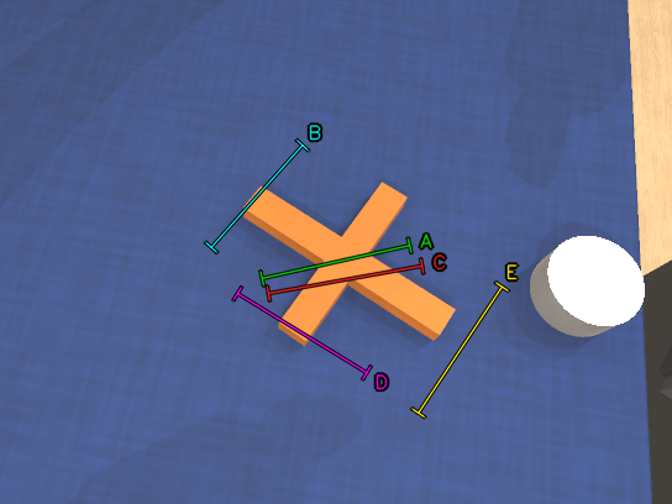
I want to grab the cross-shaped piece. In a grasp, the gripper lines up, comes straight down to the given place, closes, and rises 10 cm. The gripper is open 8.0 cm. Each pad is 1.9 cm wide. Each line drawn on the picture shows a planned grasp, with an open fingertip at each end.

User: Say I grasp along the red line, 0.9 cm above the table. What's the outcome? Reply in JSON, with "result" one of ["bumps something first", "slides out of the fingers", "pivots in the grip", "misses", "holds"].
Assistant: {"result": "holds"}
